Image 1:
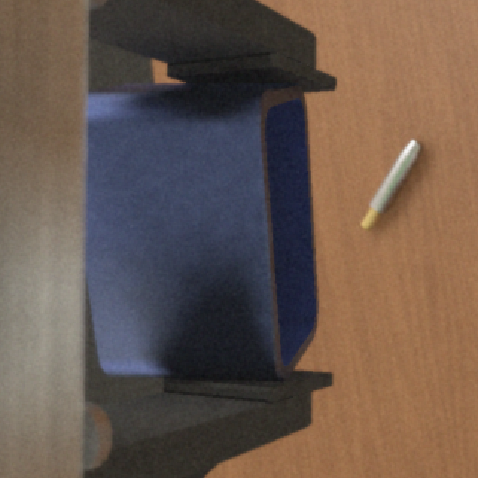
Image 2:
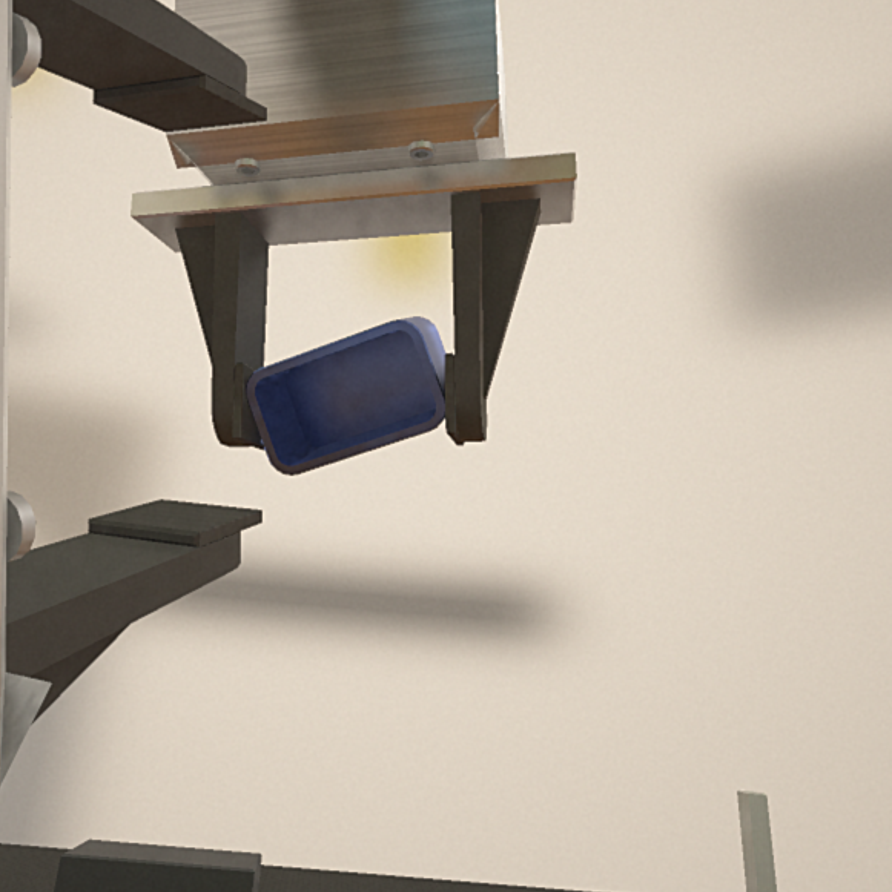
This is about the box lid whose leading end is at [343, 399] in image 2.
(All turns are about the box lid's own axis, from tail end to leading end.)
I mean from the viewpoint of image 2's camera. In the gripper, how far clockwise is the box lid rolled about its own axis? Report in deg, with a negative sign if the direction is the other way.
-17
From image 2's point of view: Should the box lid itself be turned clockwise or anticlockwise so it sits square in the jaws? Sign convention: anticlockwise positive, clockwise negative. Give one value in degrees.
-17
